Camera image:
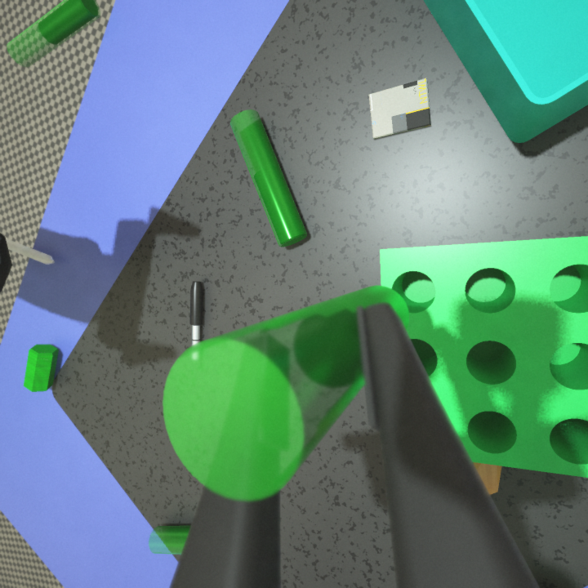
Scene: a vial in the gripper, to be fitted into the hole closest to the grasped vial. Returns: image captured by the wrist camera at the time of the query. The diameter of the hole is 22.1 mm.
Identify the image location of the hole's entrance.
(413, 292)
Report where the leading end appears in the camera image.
(378, 315)
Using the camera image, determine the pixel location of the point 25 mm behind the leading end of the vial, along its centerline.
(360, 327)
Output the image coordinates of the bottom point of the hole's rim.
(412, 313)
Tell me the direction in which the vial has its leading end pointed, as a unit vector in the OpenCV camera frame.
[0.40, -0.09, 0.91]
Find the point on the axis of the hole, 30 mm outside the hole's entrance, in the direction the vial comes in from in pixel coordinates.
(405, 299)
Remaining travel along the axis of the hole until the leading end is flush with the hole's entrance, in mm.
Hard to tell from nearly end-on: about 69 to 91 mm. A side view would settle it.
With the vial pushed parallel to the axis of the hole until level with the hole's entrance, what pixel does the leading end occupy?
(404, 293)
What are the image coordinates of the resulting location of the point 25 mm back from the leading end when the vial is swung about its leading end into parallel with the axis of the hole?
(362, 329)
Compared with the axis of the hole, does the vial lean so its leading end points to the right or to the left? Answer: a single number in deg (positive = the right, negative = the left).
1
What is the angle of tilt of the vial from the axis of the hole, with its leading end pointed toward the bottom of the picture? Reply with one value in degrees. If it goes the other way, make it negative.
1
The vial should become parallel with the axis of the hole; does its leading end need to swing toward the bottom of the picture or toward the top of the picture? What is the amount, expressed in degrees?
up, 1°
